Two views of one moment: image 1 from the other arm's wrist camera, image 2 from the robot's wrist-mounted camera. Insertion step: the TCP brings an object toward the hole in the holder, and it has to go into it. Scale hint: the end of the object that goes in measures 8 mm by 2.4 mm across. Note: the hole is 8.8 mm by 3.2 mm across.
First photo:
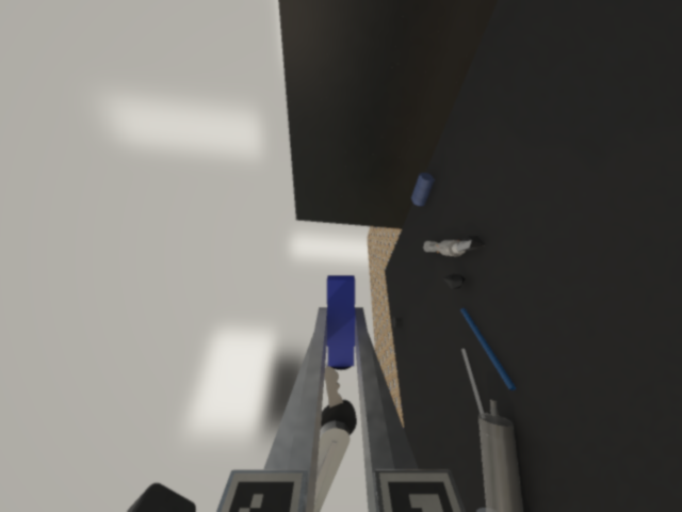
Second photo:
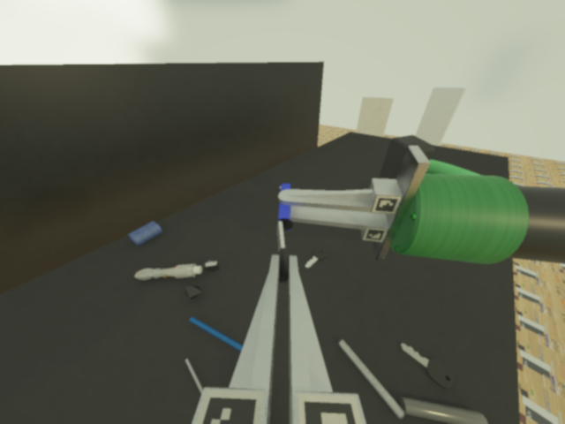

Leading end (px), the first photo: (329, 362)
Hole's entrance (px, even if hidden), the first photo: (341, 361)
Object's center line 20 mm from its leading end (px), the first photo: (334, 396)
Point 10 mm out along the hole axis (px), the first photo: (341, 377)
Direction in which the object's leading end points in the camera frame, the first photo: [-0.15, -0.99, -0.07]
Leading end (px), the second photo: (278, 221)
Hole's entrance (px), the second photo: (284, 224)
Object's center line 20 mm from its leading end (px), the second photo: (281, 244)
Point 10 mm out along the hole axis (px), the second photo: (284, 234)
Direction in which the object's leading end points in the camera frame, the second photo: [-0.09, -0.77, 0.63]
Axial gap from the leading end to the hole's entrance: 3 mm
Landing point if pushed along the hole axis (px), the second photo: (279, 218)
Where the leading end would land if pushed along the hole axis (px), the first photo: (329, 357)

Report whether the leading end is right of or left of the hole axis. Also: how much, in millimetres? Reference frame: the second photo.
5 mm left

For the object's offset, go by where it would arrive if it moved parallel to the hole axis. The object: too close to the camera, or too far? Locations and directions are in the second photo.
Too close

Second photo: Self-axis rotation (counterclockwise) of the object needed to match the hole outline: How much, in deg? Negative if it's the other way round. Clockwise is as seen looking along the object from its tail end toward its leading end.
18.0

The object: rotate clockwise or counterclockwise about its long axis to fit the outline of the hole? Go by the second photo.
Counterclockwise

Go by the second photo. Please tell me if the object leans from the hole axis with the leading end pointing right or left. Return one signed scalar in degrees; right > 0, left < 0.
-8.1

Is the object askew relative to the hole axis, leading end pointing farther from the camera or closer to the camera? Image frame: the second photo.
Closer

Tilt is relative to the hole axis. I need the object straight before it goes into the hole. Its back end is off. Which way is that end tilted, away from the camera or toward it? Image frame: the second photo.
Away from the camera.
